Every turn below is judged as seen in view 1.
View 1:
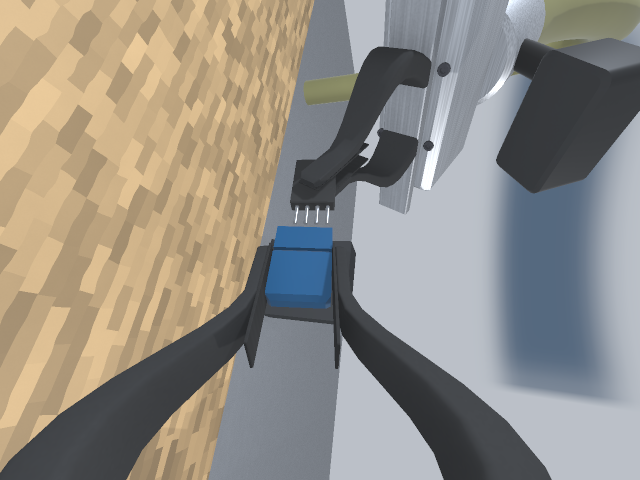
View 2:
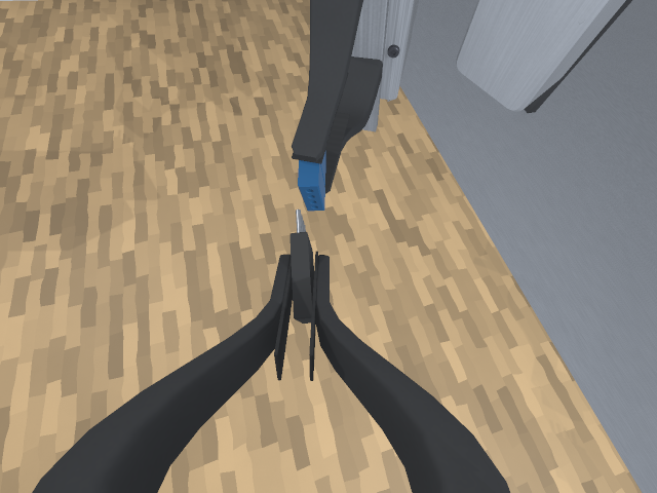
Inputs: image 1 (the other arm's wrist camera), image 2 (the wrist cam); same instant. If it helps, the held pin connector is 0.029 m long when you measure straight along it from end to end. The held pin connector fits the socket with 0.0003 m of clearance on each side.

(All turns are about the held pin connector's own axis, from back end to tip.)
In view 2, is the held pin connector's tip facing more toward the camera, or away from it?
Away
